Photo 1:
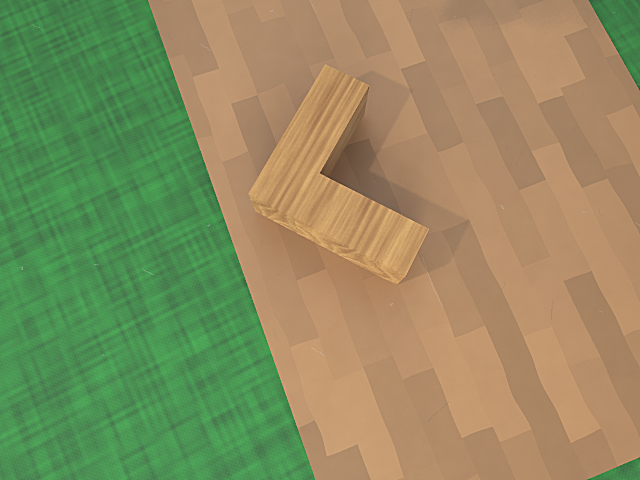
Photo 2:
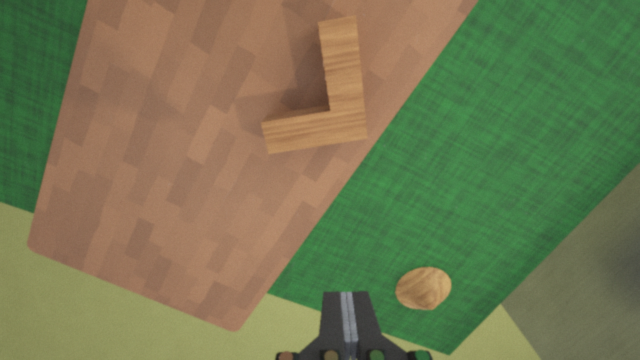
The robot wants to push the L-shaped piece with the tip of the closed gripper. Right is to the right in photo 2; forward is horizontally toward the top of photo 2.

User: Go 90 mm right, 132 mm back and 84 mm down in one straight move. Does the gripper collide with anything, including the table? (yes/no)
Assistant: no
